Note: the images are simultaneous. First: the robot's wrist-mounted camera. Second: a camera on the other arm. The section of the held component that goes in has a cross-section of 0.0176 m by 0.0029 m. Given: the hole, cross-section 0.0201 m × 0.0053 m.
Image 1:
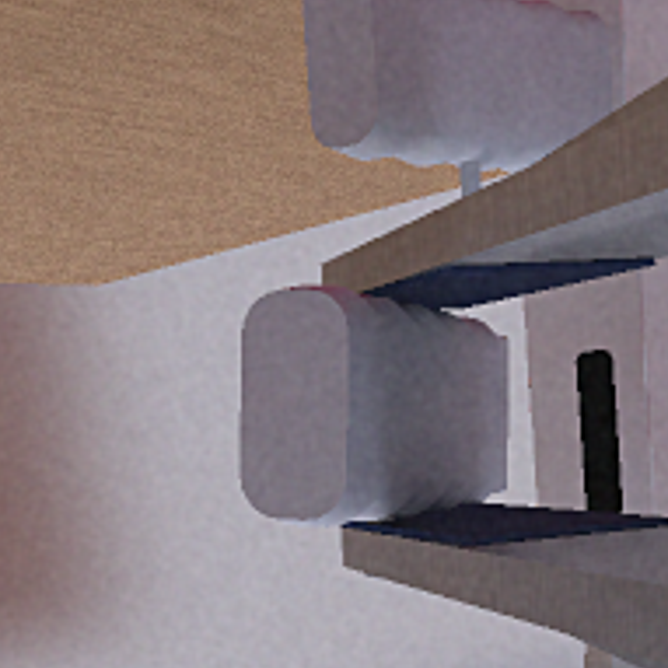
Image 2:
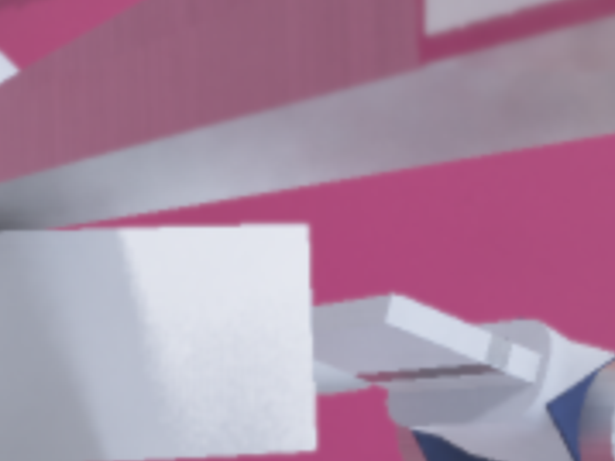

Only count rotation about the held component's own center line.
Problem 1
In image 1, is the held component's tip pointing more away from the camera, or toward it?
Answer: Away
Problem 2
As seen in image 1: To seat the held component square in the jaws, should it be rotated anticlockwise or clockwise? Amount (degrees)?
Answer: 4 degrees anticlockwise
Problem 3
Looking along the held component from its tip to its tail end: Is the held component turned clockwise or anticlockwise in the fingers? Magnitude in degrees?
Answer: 4 degrees anticlockwise
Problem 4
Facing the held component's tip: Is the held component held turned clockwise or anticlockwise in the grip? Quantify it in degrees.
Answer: 4 degrees anticlockwise
